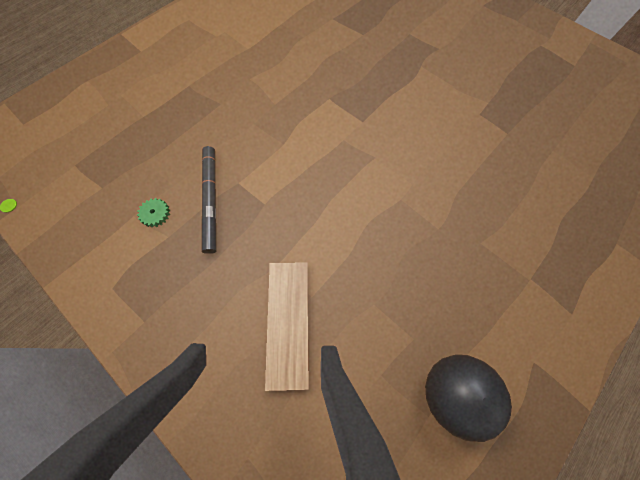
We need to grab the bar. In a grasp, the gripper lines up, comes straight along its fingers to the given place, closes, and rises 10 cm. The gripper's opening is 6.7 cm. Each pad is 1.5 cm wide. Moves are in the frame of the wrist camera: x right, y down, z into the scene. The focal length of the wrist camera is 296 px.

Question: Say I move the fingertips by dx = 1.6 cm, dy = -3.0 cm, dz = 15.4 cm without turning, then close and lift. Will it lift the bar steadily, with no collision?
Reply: No

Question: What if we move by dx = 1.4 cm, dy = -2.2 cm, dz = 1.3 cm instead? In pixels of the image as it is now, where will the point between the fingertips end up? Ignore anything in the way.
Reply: [289, 314]

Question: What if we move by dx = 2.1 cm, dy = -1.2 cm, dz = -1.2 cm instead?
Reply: [298, 342]
